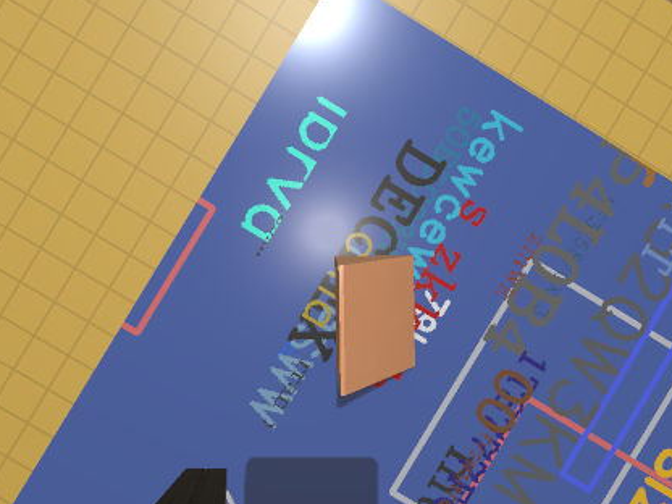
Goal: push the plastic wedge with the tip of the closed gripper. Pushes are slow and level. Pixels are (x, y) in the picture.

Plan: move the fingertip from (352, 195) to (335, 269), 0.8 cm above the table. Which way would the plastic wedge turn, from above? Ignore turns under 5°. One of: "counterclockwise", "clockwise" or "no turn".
counterclockwise
